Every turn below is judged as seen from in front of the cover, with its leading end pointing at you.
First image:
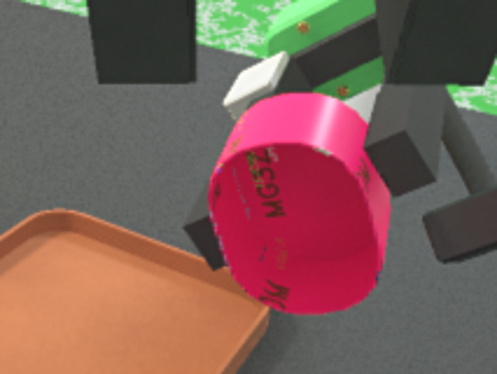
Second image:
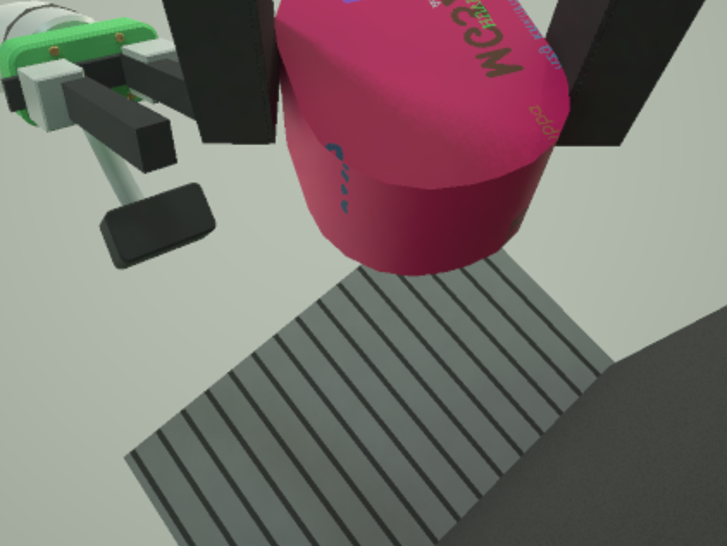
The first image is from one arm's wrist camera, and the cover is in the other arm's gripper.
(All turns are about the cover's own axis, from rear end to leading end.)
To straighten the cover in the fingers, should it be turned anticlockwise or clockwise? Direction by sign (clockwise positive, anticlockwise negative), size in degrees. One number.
-18
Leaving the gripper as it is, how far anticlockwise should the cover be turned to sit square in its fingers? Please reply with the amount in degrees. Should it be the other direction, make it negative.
18
